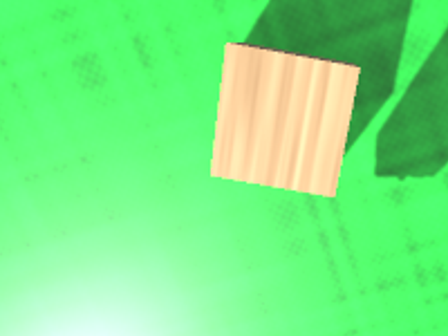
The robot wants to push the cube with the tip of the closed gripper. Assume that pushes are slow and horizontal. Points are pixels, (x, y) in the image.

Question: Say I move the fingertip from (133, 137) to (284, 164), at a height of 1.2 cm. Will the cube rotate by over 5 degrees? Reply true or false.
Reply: true

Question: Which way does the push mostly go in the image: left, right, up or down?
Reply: right
